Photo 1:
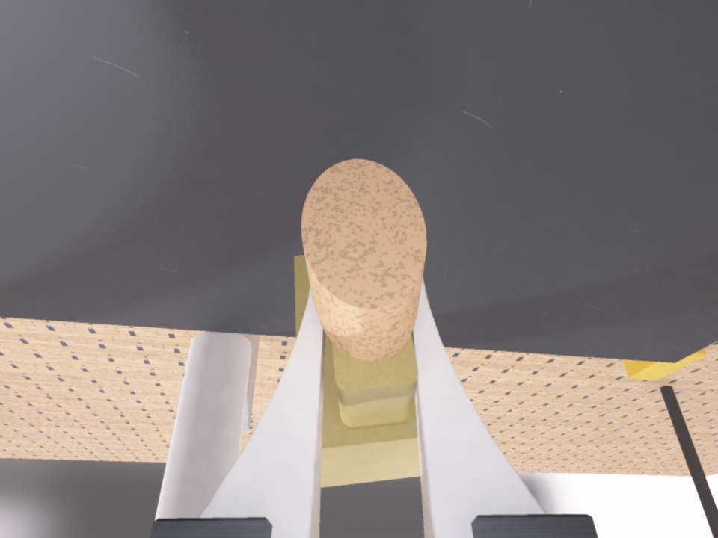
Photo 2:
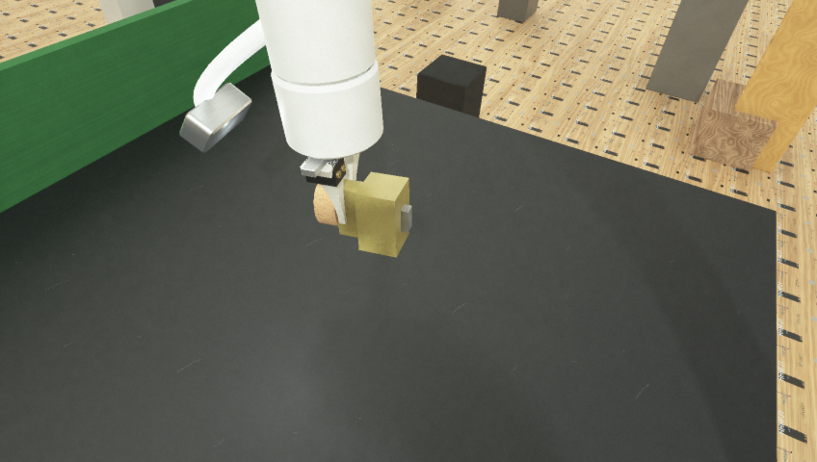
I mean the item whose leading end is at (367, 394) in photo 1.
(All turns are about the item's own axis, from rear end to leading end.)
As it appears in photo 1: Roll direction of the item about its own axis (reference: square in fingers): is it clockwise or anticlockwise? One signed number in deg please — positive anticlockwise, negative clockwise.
6
